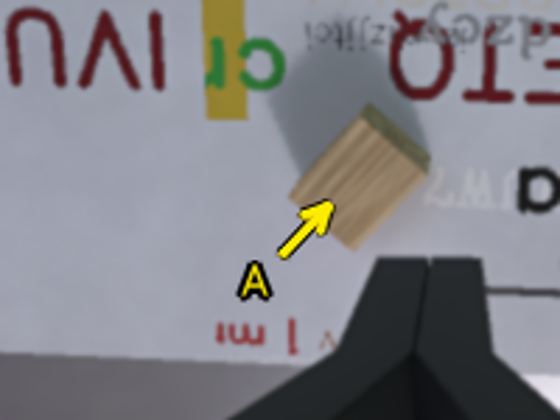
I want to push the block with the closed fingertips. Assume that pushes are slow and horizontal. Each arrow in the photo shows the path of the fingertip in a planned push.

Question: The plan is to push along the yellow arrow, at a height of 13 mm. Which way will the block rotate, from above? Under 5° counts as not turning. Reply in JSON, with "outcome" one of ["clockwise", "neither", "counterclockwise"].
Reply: {"outcome": "neither"}
